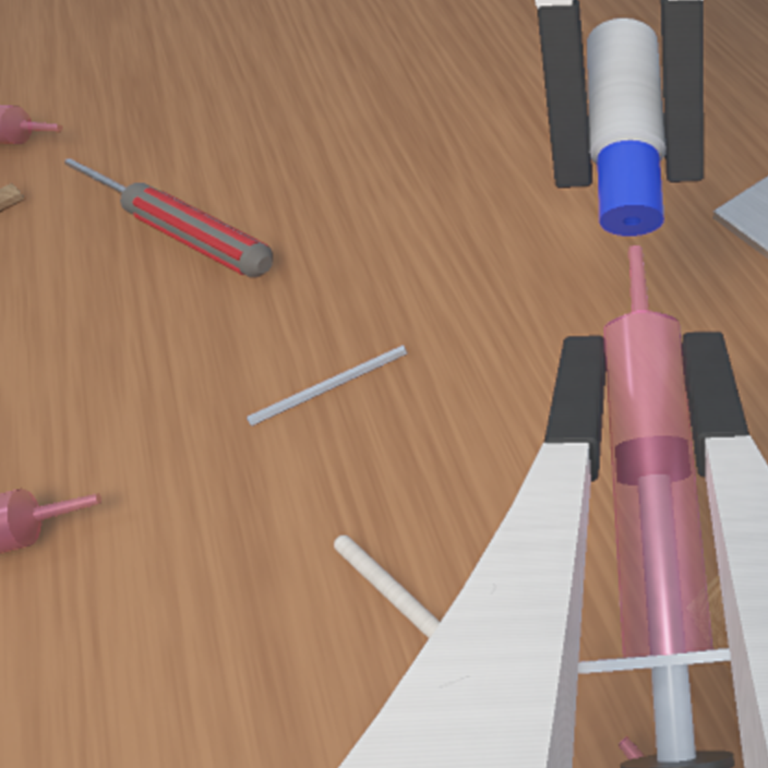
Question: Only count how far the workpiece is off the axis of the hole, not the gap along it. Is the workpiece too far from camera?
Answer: Yes

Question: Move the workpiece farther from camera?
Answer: No
